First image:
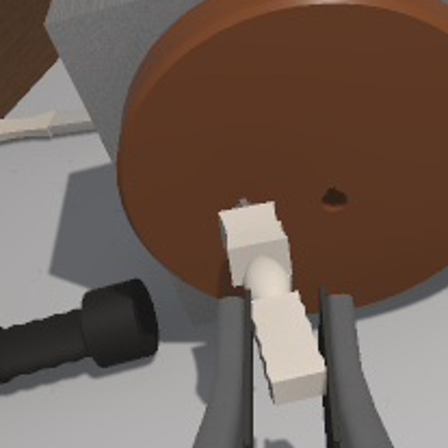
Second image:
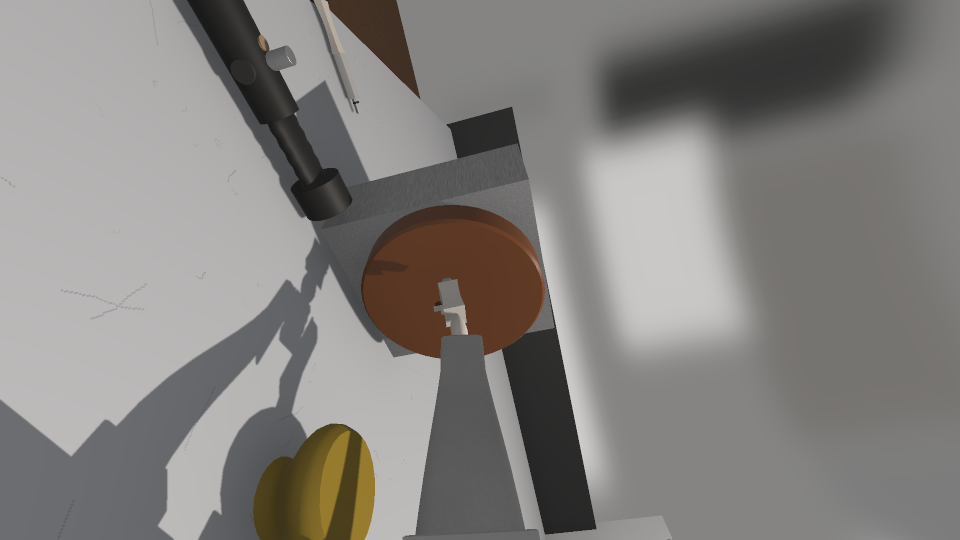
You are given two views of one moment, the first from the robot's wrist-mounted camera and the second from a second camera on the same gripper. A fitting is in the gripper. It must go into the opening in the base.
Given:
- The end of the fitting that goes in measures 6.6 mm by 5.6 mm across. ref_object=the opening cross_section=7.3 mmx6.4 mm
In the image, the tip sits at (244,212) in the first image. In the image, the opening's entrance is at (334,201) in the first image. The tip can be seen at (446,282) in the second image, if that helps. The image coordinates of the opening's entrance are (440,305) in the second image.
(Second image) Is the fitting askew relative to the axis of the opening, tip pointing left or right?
left

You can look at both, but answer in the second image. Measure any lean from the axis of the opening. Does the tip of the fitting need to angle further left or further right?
Further right

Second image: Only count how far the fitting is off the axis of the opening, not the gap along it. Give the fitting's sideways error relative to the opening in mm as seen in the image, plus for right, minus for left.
+2.3 mm

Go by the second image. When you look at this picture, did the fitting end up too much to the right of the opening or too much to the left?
right

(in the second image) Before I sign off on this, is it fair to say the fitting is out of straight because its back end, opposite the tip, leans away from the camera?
Yes

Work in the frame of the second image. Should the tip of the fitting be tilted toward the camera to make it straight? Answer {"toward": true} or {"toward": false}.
{"toward": false}

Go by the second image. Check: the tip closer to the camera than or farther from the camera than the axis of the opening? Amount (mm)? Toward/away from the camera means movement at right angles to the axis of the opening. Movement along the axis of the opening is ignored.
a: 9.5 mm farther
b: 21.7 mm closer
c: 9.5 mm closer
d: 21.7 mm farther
b

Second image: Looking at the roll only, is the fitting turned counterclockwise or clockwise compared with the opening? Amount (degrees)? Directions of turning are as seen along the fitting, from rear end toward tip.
10° clockwise
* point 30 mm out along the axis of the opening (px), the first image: (352,294)
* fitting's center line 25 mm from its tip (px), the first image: (263,272)
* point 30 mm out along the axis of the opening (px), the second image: (437,350)
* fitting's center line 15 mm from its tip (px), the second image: (452,305)
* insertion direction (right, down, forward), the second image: [-0.01, -0.61, 0.79]
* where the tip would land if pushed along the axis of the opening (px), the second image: (447,272)
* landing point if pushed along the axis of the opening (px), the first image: (243,192)

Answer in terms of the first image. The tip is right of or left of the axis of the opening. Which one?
left
